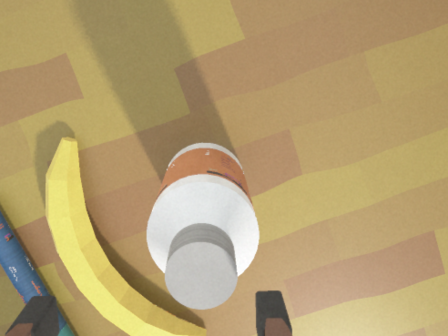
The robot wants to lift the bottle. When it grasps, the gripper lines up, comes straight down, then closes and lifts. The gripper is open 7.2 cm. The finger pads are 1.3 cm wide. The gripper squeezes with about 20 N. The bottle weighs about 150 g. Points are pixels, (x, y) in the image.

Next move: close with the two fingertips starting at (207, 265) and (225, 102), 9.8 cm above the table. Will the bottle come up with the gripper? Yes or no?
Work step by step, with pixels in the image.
Way in: a finger hits the bottle at (225, 297).
Answer: No
